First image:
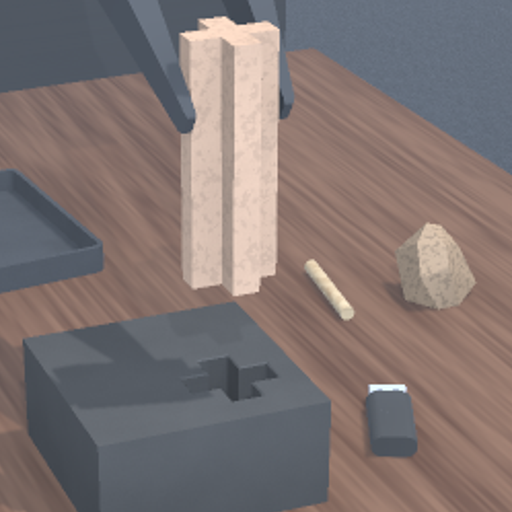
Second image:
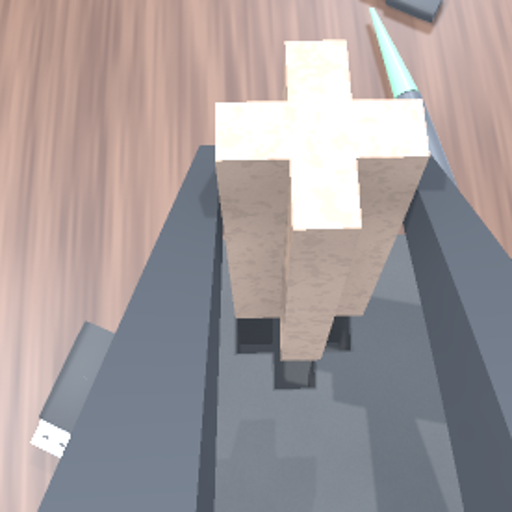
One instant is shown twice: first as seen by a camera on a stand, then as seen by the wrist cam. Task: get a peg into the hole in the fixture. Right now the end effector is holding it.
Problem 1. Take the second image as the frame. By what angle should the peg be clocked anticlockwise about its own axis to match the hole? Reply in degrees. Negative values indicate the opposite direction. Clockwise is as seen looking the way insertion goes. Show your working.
Across its leading end, its midline runs from (235, 299) to (361, 296)
Matched to the hole, that would run from (235, 299) to (361, 296)
So it's rolled about 0°
So: 0
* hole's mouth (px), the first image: (230, 377)
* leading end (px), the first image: (229, 276)
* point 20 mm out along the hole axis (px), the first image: (230, 327)
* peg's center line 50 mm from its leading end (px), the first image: (229, 139)
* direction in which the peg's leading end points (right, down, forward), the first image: [0.02, 0.87, 0.49]
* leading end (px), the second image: (298, 298)
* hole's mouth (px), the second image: (293, 332)
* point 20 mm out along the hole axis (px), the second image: (295, 314)
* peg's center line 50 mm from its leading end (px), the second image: (309, 223)
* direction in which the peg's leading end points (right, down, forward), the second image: [0.02, 0.44, 0.90]
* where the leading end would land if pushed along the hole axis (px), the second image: (293, 335)
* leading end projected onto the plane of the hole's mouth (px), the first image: (228, 376)
